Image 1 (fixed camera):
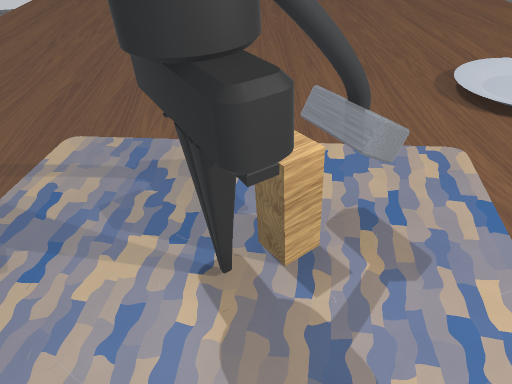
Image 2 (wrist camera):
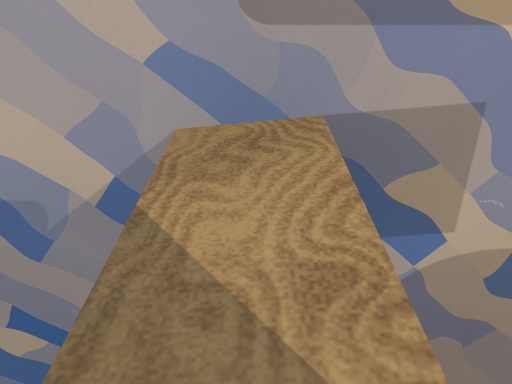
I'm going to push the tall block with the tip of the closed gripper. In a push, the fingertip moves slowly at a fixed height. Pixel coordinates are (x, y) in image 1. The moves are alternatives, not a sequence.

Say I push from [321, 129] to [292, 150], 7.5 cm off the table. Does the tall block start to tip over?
Yes.

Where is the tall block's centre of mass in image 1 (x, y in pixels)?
[288, 199]

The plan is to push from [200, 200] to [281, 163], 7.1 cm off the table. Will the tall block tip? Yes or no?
Yes
